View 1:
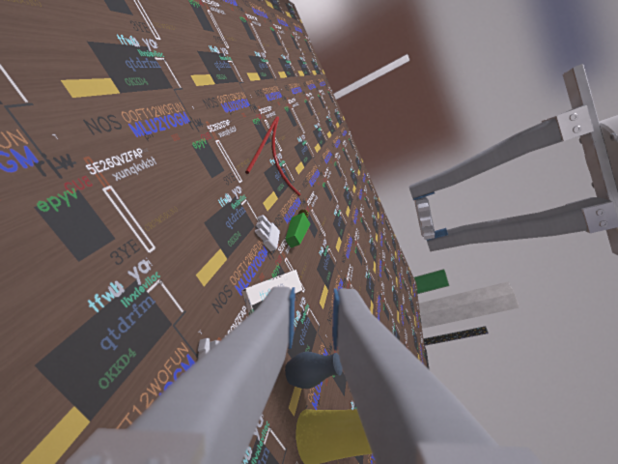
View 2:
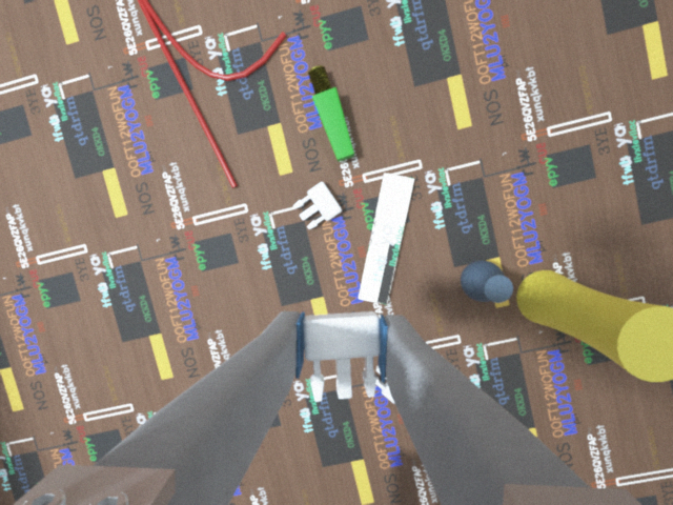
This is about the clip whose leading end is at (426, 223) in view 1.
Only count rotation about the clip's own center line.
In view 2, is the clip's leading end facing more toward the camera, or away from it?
away
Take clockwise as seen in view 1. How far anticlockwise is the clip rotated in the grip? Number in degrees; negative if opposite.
-6
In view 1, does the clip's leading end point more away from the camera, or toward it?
toward
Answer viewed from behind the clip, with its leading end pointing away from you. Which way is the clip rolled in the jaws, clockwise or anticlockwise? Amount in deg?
6 degrees anticlockwise
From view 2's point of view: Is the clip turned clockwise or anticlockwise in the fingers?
anticlockwise
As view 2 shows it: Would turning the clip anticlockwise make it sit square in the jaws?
no
